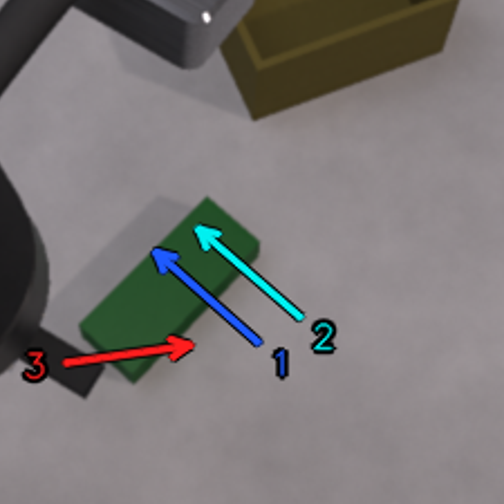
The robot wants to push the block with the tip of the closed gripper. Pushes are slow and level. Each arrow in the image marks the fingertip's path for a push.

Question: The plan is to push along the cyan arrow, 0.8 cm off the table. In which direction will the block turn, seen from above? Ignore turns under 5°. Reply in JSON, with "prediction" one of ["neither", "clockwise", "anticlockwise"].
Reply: {"prediction": "anticlockwise"}
